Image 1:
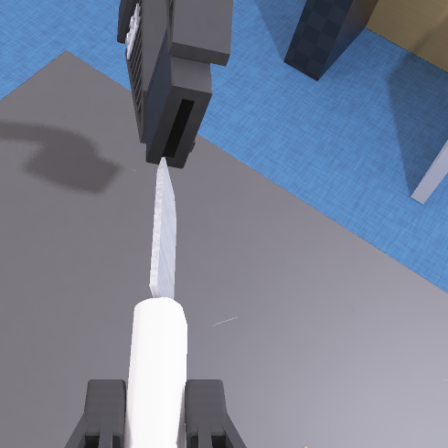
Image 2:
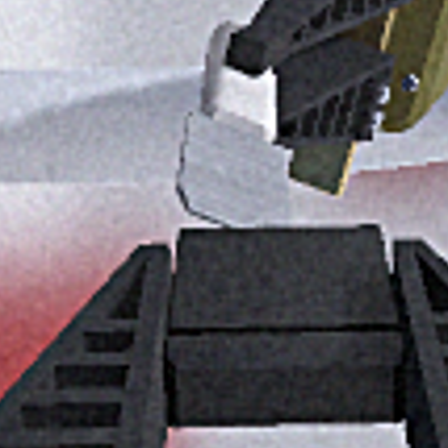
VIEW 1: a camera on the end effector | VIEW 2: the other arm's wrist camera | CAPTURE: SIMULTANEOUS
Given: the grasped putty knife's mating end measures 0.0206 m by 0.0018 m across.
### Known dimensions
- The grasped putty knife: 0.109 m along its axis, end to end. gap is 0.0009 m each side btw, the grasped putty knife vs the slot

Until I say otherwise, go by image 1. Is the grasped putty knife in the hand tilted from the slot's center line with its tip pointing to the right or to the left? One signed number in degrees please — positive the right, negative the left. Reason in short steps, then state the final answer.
Tip at [168, 177]
50 mm back along its center line: [160, 325]
If it were straight, that would be at [170, 327]
The difference has a component of 10.0 px to the left
At about 4.25 px/mm, that's 10.0 / 4.25 = 2.4 mm
Its tail end leans asin(2.4 / 50) = 3° that way, so its tip points to the right
Answer: 3
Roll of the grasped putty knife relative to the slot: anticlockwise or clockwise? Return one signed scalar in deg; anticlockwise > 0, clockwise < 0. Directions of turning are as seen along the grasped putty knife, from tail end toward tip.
25
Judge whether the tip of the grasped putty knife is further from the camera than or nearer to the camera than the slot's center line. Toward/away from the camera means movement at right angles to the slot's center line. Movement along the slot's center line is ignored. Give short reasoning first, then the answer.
Image 1: tip at [168, 177], slot at [177, 129]
Image 2: tip at [233, 228], slot at [280, 259]
Let g be the gap along the axis, d the offset away from image 1's camera, and s the offset to the right in image 1
s ≈ -3.1 mm
In image 1 it looks 13.4 mm out along the axis: 0.66 g + 0.75 d + 0.01 s = 13.4
In image 2 it looks -7.3 mm across the axis (right is positive): -0.95 d + 0.3 s = -7.3
Solving: g = 12.7 mm, d = 6.7 mm
Answer: Further
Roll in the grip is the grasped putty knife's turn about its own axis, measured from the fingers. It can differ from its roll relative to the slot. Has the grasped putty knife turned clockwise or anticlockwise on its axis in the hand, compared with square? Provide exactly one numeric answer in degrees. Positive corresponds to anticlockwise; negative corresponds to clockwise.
11
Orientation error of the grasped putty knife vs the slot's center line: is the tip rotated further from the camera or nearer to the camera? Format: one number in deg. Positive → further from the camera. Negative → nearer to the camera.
1
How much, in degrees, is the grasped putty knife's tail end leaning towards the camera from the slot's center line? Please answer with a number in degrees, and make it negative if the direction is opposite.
1
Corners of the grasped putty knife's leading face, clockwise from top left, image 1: [161, 157], [164, 156], [174, 196], [171, 196]
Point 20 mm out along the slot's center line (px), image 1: [179, 178]
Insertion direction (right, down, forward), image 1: [0.00, -0.73, 0.68]
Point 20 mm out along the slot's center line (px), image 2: [277, 202]
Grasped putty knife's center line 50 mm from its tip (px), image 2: [236, 126]
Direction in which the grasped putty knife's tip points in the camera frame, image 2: [0.02, 0.35, -0.94]
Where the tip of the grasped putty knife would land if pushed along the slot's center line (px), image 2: [232, 267]
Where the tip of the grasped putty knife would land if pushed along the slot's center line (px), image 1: [167, 146]
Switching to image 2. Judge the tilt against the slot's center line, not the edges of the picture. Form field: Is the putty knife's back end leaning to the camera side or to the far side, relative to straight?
The back end leans 3° to the far side.
